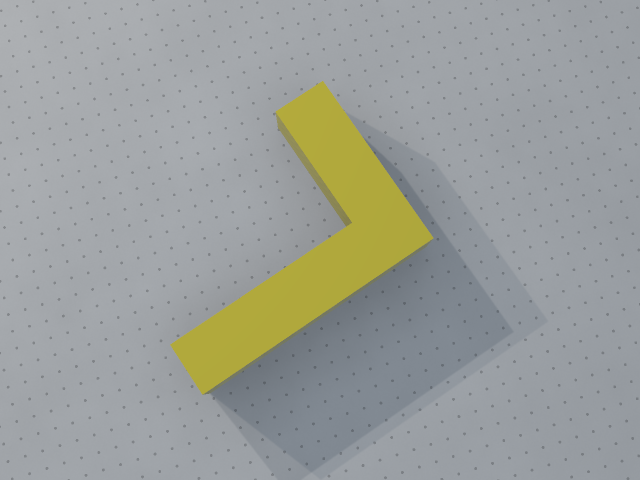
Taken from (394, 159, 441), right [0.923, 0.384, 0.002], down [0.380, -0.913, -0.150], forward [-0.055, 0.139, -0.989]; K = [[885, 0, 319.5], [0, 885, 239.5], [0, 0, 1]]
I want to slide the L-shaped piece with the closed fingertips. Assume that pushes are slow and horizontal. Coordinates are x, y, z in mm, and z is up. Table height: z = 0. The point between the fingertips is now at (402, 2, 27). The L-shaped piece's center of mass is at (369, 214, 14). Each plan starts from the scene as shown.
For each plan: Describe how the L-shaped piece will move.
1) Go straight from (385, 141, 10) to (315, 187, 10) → It slides, and turns clockwise by about 40° (seen from above).
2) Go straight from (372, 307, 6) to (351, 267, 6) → It slides, and turns counterclockwise by about 10° (seen from above).
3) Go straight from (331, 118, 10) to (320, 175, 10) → It slides, and turns clockwise by about 15° (seen from above).
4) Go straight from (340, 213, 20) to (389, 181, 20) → It slides, and turns counterclockwise by about 20° (seen from above).
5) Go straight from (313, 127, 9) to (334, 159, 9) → It slides along with almost no turn.
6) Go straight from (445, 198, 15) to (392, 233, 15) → It slides, and turns counterclockwise by about 15° (seen from above).
